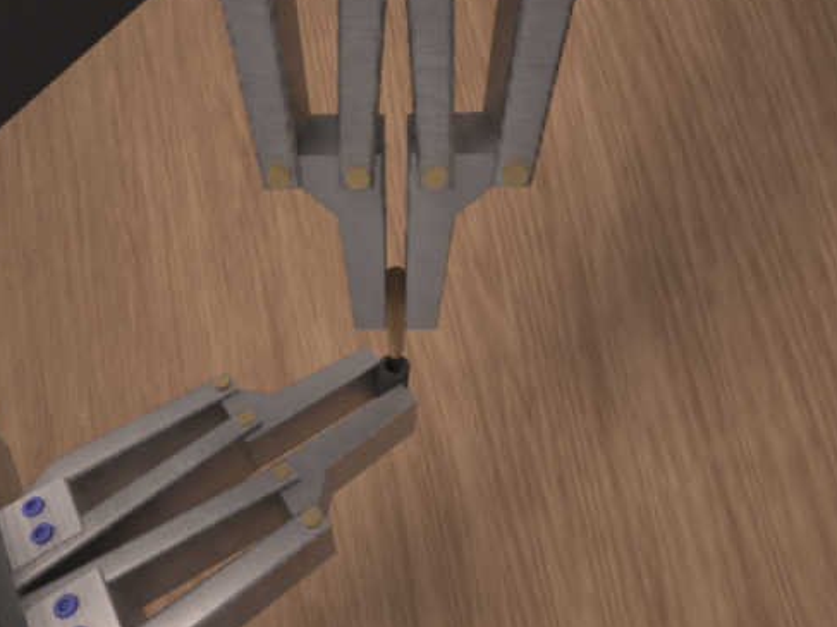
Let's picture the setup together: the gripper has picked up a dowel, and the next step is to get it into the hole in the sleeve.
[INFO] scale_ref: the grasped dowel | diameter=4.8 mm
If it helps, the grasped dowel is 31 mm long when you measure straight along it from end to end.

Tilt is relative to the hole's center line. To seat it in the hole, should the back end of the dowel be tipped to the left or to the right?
right
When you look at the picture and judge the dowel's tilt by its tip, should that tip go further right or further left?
The tip should go further left.
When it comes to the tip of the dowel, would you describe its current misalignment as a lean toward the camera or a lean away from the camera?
Toward
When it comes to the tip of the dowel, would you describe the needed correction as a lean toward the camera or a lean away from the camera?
Away
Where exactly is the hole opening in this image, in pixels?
(394, 365)
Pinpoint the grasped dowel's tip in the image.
(395, 354)
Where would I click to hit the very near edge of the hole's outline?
(393, 373)
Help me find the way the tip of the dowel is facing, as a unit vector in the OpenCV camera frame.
[0.03, 0.71, 0.70]
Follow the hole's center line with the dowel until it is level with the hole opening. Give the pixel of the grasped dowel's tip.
(394, 365)
